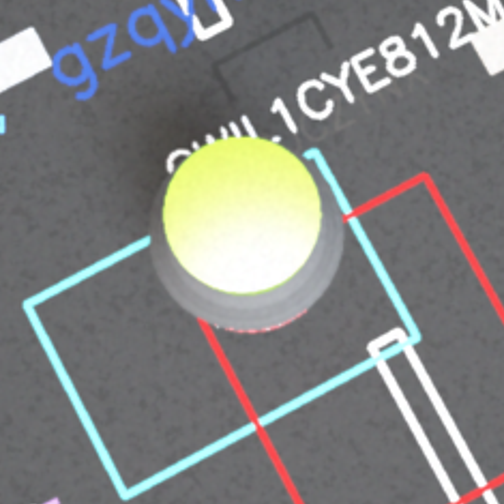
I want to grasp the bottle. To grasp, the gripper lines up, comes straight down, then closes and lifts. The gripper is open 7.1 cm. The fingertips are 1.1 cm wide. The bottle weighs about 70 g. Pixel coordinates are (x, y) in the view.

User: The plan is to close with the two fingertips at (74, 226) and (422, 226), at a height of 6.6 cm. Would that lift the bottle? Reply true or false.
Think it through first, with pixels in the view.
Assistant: Way in: clear.
The fingers overlap it by 1.9 cm from their tips.
Width at the pads: 3.3 cm
Once gripped, the pads press on it about 30° from head-on.
Weight: about 70 g
Center of mass: (248, 244), 0.0 cm horizontally from the middle of where it's gripped
The pads can hold that.
Answer: true
